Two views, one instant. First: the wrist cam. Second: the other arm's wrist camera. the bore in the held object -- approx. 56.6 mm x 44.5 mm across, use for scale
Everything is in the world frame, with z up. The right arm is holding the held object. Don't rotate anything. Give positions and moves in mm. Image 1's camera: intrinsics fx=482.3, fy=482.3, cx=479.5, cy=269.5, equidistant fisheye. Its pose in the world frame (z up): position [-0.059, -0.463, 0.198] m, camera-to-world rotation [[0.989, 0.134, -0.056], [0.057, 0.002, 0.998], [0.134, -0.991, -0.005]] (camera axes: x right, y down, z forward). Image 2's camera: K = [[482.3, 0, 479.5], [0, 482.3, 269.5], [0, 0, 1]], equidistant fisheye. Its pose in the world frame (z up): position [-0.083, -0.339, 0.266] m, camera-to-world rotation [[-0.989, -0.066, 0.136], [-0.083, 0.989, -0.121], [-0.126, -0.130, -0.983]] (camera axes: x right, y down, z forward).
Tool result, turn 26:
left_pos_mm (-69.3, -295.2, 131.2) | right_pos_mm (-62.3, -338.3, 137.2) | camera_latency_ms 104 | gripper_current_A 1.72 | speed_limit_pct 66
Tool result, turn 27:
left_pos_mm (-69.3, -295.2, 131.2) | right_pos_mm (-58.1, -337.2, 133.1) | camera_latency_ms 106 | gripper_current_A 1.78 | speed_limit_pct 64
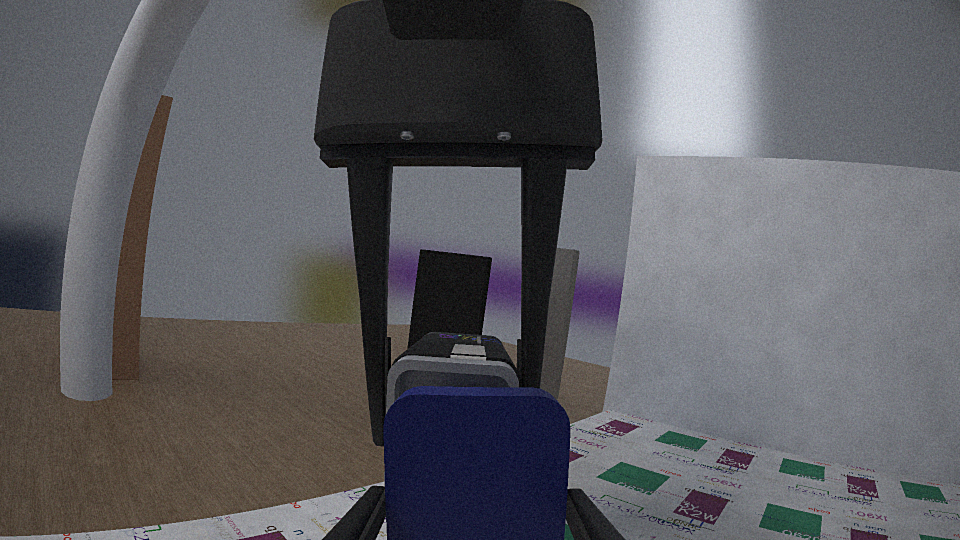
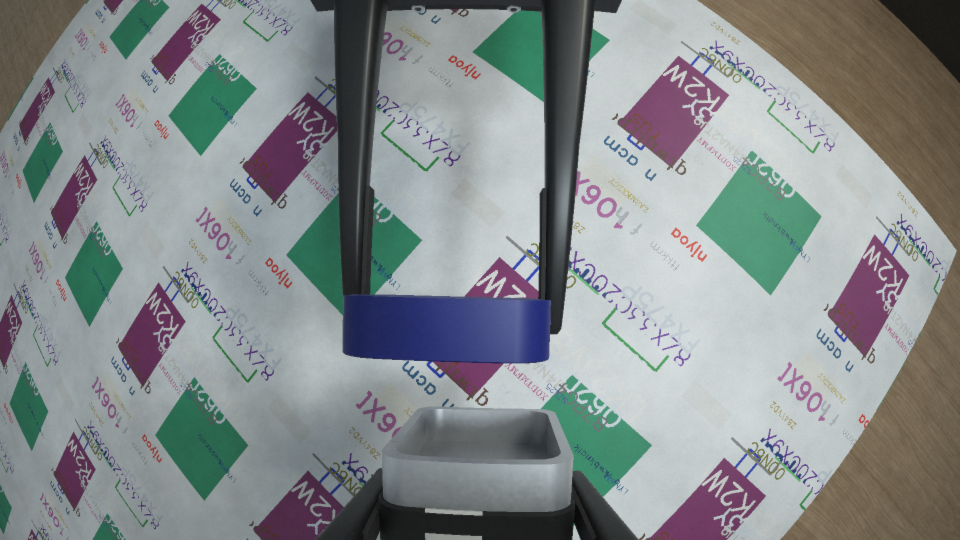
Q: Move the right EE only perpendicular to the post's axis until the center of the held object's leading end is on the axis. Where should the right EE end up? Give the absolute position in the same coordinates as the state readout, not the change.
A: (-67.7, -337.5, 138.4)
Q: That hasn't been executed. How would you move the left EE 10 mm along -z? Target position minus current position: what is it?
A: (0.0, 0.0, -10.0)
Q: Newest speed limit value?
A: 64%
